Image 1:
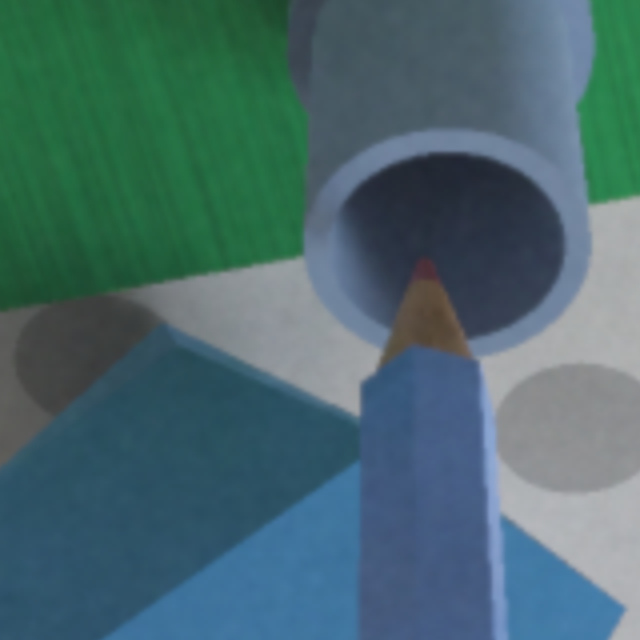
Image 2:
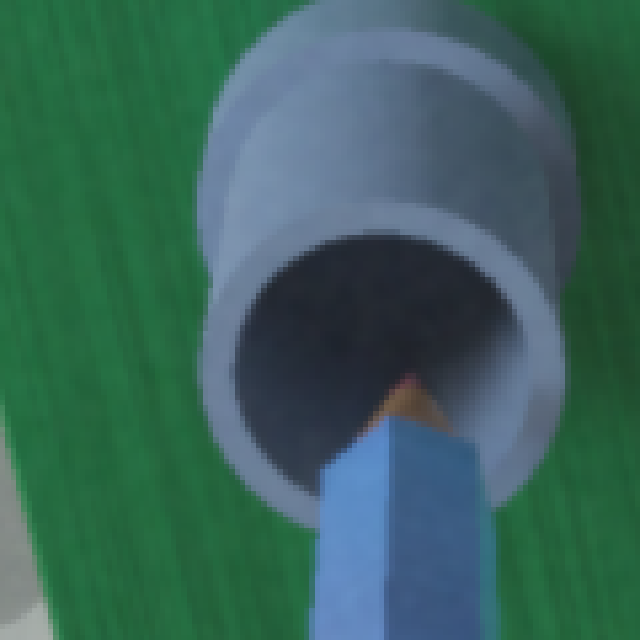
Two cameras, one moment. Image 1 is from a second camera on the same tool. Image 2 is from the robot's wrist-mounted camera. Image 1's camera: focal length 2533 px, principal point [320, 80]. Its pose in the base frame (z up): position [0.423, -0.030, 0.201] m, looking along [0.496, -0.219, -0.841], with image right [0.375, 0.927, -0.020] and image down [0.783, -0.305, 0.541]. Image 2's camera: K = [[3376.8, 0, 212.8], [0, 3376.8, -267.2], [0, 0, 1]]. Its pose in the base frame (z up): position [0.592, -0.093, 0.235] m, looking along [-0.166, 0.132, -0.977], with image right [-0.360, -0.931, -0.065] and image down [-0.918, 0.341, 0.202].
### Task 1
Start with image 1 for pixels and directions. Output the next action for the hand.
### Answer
It's lined up and straight, so push it straight in.
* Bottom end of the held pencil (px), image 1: [424, 263]
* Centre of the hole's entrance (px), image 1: [447, 248]
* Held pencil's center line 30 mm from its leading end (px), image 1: [431, 561]
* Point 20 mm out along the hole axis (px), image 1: [454, 434]
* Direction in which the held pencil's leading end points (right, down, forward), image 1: [0.02, -0.54, 0.84]
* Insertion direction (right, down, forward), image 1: [0.02, -0.54, 0.84]
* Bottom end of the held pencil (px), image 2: [411, 384]
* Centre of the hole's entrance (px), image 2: [381, 373]
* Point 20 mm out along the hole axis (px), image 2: [375, 527]
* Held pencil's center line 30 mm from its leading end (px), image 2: [406, 635]
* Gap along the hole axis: 1.6 mm
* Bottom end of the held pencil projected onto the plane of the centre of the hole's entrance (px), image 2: [411, 373]
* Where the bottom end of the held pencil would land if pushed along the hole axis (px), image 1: [424, 249]
